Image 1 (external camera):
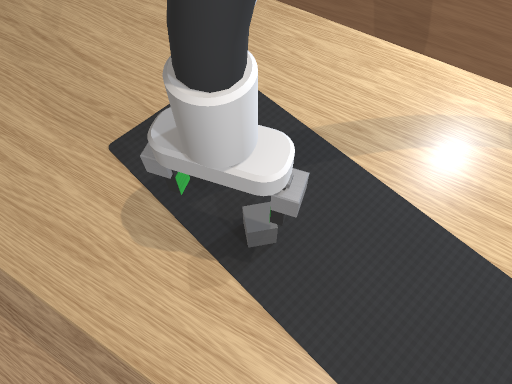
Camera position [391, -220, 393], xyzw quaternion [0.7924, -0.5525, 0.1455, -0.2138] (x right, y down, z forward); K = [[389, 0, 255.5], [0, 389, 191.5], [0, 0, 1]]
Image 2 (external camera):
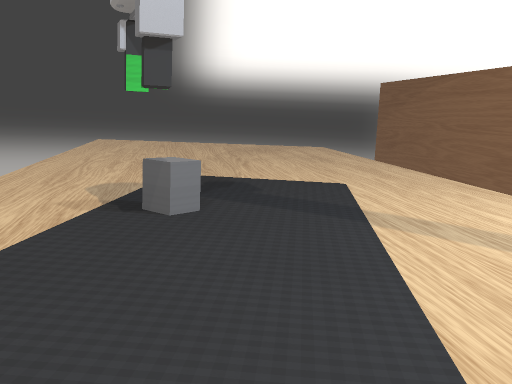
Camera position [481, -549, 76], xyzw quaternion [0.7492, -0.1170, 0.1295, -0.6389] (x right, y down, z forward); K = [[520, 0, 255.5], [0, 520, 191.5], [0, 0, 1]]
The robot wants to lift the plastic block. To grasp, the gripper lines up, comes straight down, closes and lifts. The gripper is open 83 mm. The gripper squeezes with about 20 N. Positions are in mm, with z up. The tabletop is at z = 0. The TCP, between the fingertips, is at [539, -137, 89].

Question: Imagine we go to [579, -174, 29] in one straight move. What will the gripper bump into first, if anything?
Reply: Nothing

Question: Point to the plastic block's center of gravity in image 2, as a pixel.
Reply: [171, 184]
